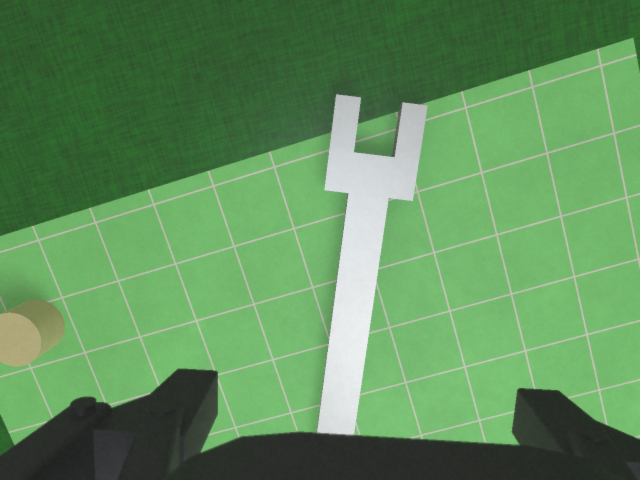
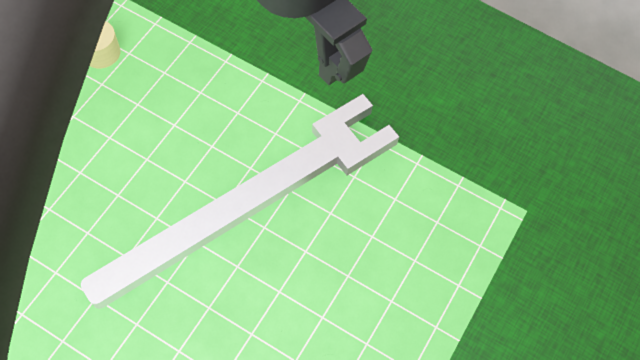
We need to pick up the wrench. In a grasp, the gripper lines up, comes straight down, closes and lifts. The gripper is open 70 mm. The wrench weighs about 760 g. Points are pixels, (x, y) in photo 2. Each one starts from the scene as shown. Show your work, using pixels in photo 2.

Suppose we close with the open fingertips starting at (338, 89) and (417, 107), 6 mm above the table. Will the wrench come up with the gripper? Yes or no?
Way in: clear.
The fingers overlap it by 8 mm from their tips.
They only catch its edge, so the first finger pushes it aside.
Answer: No

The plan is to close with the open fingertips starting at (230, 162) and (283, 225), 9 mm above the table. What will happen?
Way in: clear.
The fingers overlap it by 4 mm from their tips.
Width at the pads: 23 mm
Once gripped, the pads press on it head-on.
Weight: about 760 g
Center of mass: (256, 194), 0 mm horizontally from the middle of where it's gripped
The pads can hold that.
Answer: It's held firmly, and lifts cleanly.

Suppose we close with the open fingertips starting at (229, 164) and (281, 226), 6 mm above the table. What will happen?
Way in: clear.
The fingers overlap it by 7 mm from their tips.
Width at the pads: 23 mm
Once gripped, the pads press on it about 5° from head-on.
Weight: about 760 g
Center of mass: (256, 194), 1 mm horizontally from the middle of where it's gripped
The pads can hold that.
Answer: It's held firmly, and lifts cleanly.

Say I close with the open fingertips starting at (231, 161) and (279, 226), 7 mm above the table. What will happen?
Way in: clear.
The fingers overlap it by 7 mm from their tips.
Width at the pads: 22 mm
Once gripped, the pads press on it head-on.
Weight: about 760 g
Center of mass: (256, 194), 1 mm horizontally from the middle of where it's gripped
The pads can hold that.
Answer: It's held firmly, and lifts cleanly.

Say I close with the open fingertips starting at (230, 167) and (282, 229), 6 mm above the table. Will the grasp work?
Way in: clear.
The fingers overlap it by 8 mm from their tips.
Width at the pads: 23 mm
Once gripped, the pads press on it head-on.
Weight: about 760 g
Center of mass: (256, 194), 3 mm horizontally from the middle of where it's gripped
The pads can hold that.
Answer: Yes
